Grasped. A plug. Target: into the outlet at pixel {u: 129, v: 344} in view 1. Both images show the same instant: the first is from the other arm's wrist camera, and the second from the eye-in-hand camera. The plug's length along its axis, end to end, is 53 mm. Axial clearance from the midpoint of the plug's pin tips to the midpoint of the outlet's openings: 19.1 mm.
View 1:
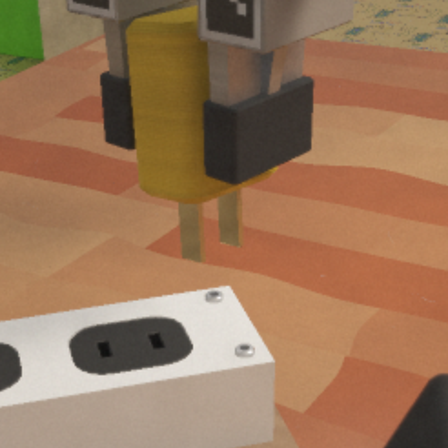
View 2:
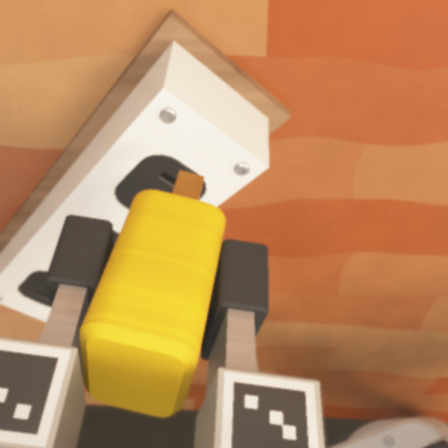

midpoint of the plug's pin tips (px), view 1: [213, 252]
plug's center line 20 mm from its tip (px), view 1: [208, 168]
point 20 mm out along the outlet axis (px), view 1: [124, 269]
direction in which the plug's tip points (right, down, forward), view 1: [0.10, 0.89, 0.45]
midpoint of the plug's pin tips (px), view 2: [188, 193]
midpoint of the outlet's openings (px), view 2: [159, 191]
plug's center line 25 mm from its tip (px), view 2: [167, 266]
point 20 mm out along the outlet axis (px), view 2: [150, 240]
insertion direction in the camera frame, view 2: [0.08, -0.80, 0.59]
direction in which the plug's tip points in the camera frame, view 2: [0.18, -0.74, 0.64]
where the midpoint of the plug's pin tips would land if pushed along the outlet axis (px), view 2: [194, 145]
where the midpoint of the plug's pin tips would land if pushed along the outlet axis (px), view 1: [214, 323]

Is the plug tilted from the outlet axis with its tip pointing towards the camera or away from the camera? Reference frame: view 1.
towards

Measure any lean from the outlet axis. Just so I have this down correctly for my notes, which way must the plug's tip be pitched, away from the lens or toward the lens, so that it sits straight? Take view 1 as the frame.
Away

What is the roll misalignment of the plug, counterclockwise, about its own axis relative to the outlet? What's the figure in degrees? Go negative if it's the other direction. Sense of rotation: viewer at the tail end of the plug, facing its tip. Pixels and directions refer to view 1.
31

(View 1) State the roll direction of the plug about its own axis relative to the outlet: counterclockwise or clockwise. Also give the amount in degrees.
31° counterclockwise

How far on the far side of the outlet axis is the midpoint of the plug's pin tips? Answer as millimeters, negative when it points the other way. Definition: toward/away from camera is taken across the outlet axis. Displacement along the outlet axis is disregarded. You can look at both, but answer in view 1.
8

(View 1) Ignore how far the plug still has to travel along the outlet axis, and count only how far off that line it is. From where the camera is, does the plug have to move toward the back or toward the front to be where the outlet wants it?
front

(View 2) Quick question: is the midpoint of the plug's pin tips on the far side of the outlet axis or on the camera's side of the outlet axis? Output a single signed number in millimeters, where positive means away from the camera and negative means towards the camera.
-21

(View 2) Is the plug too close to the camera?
Yes.
